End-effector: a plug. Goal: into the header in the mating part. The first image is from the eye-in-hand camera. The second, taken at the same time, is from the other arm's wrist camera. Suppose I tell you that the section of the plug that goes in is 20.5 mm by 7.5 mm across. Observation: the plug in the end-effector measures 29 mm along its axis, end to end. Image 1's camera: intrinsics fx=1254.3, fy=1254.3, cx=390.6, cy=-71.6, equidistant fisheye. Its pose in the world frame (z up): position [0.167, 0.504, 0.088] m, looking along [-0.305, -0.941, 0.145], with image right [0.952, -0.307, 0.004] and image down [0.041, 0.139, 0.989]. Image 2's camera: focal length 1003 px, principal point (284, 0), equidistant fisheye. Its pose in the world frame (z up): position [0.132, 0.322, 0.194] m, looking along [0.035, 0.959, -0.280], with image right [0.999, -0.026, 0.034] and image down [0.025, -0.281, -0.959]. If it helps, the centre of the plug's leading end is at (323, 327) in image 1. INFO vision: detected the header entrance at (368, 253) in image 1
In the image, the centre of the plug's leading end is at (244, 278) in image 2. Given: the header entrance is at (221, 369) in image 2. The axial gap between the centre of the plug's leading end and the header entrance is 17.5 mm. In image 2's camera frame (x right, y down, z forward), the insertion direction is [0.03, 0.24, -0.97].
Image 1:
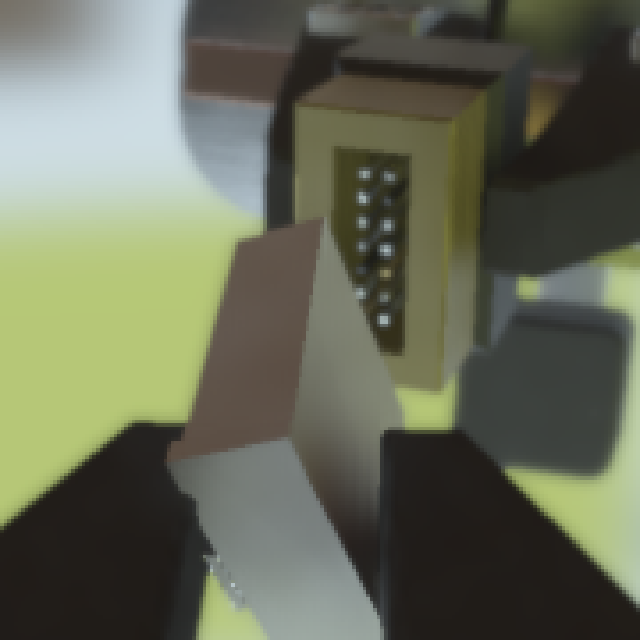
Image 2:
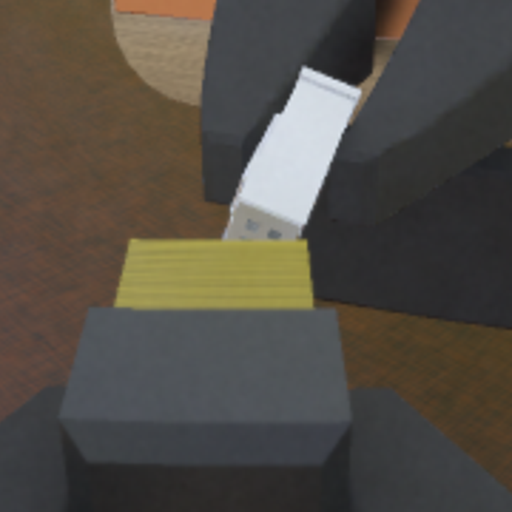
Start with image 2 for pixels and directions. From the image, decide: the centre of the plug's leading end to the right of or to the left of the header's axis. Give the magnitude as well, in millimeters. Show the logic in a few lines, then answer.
Leading end at (244, 278), header at (221, 369)
Gap along the axis ≈ 17.5 mm
Pushed straight in, it lands at (242, 369)
Its miss has a component of 21.2 px to the right
Scale that way ≈ 10.63 px/mm
Offset = 21.2 / 10.63 = 2.0 mm
Answer: right, 2.0 mm
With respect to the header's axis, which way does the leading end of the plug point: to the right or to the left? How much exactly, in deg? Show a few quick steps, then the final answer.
Leading end at (244, 278)
20 mm back along its center line: (290, 180)
If it were straight, that would be at (245, 200)
The difference has a component of 43.3 px to the right
At about 7.9 px/mm, that's 43.3 / 7.9 = 5.5 mm
Its tail end leans asin(5.5 / 20) = 16° that way, so its leading end points to the left
Answer: left, 16°
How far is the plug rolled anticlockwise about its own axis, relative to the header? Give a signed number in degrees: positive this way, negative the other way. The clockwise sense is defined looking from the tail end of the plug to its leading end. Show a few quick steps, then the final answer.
Across its leading end, its midline runs from (212, 265) to (275, 292)
Matched to the header, that would run from (211, 273) to (277, 284)
So it's rolled about 18° anticlockwise
Answer: 18
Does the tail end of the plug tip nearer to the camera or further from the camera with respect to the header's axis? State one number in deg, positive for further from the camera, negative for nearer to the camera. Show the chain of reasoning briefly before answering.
Leading end at (244, 278)
20 mm back along its center line: (290, 180)
If it were straight, that would be at (245, 200)
The difference has a component of 26.1 px nearer to the camera
At about 7.12 px/mm, that's 26.1 / 7.12 = 3.7 mm
Its tail end leans asin(3.7 / 20) = 11° that way, so its leading end points further from the camera
Answer: -11
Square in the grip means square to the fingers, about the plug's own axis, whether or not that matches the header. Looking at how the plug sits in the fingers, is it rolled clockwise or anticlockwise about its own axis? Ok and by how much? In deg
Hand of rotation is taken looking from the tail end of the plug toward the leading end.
anticlockwise, 20°
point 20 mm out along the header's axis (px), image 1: (289, 335)
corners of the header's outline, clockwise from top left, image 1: (332, 145), (411, 155), (404, 356), (329, 343)
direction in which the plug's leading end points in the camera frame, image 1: [0.03, -0.28, 0.96]
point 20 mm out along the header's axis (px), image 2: (226, 267)
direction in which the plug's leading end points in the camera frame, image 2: [-0.26, 0.40, -0.88]
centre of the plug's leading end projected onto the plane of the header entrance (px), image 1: (388, 256)
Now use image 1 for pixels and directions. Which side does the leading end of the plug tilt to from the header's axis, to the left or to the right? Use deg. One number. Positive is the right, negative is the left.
-16
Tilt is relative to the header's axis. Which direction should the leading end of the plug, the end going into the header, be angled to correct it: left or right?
right
